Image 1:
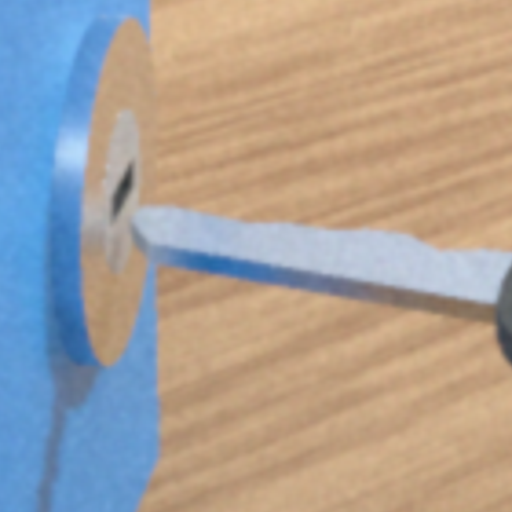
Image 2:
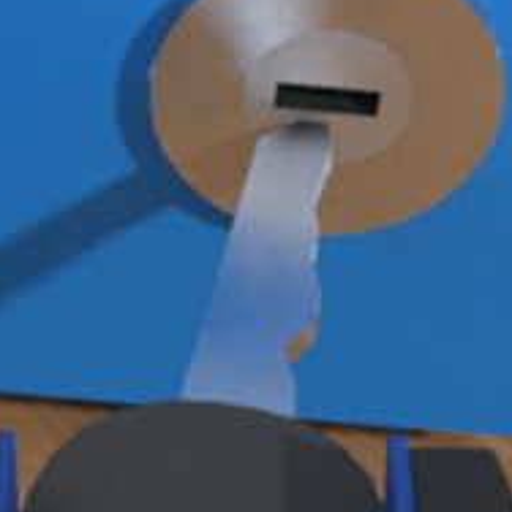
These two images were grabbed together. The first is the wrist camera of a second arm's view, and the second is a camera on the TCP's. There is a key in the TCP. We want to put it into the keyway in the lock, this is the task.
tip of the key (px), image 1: (136, 223)
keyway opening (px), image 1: (121, 192)
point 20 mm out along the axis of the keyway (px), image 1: (357, 208)
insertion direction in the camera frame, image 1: [-0.99, -0.07, 0.14]
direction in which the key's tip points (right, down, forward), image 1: [-0.94, -0.15, 0.31]
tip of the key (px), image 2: (313, 131)
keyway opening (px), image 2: (327, 99)
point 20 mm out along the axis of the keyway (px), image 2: (339, 266)
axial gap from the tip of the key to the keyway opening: 1.4 mm
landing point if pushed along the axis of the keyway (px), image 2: (313, 121)
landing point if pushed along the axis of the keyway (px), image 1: (120, 222)
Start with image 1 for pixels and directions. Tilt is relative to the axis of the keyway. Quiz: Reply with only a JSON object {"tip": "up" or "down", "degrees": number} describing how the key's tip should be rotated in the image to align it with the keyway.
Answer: {"tip": "down", "degrees": 5}
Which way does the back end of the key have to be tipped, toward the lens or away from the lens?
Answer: Away from the lens
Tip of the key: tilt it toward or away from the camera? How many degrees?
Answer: Toward, 10°
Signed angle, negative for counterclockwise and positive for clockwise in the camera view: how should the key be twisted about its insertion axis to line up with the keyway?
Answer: 6°
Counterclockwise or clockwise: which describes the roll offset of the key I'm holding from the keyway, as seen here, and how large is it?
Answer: Counterclockwise, 6°.
